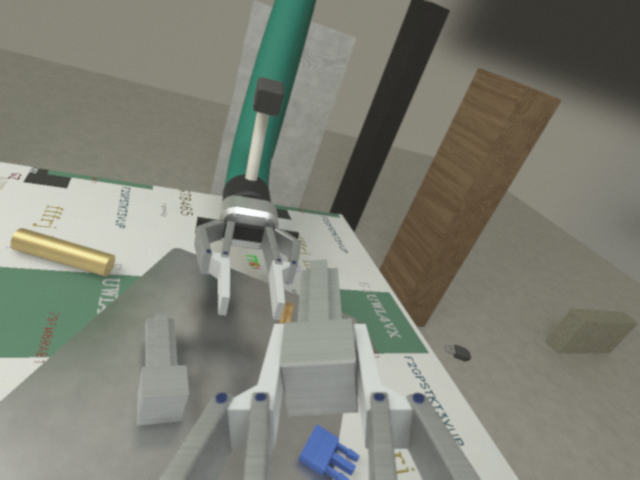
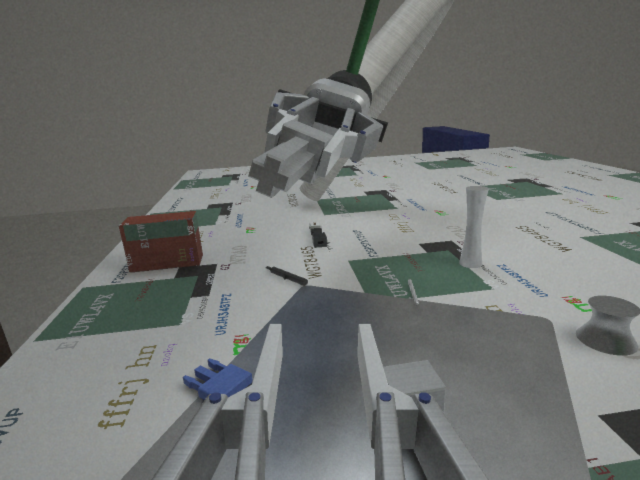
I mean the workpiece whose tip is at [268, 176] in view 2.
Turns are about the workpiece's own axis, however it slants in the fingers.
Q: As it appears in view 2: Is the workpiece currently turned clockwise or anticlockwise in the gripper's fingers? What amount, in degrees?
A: clockwise, 5°
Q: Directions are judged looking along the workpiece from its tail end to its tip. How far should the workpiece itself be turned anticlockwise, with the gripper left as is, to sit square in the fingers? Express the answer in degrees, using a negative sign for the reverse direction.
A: -5
